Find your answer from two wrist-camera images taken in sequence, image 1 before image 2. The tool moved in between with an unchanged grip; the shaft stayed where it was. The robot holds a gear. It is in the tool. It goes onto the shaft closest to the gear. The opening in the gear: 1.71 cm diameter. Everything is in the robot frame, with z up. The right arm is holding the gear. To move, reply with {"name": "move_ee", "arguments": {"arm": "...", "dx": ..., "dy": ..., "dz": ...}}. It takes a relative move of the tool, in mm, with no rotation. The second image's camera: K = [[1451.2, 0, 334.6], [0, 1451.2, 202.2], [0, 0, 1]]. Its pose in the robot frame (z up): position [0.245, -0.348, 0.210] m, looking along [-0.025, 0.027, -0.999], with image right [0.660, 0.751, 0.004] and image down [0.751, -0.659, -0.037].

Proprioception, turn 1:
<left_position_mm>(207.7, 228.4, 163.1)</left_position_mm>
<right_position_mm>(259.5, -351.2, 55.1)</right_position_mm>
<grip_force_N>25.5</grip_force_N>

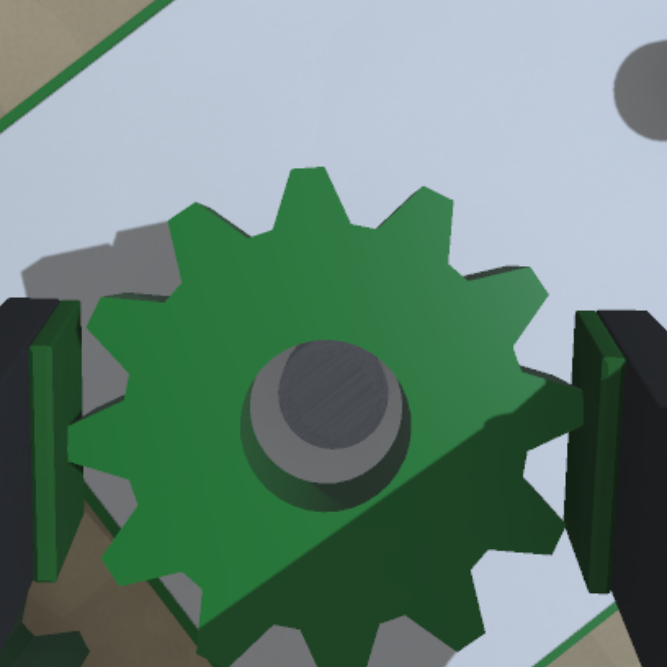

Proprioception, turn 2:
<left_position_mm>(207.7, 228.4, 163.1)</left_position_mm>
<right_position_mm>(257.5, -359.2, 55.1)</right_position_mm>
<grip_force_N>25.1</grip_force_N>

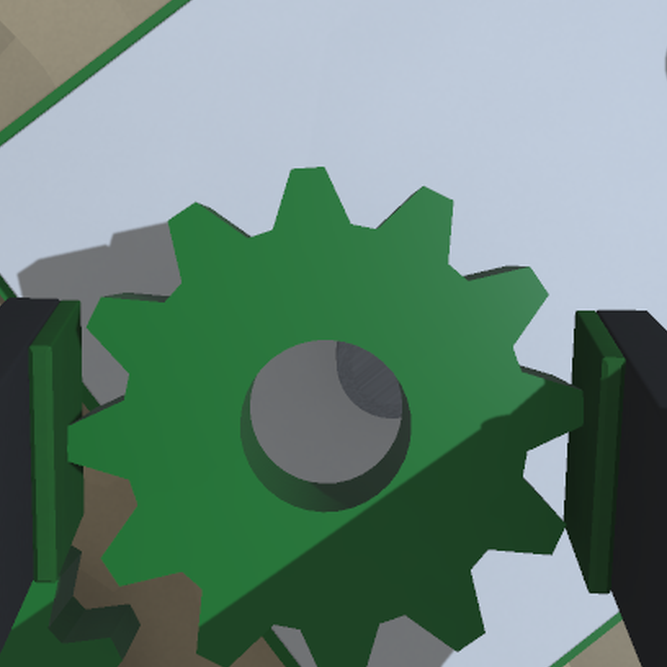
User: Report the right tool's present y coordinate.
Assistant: -359.2 mm
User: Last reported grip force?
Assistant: 25.1 N
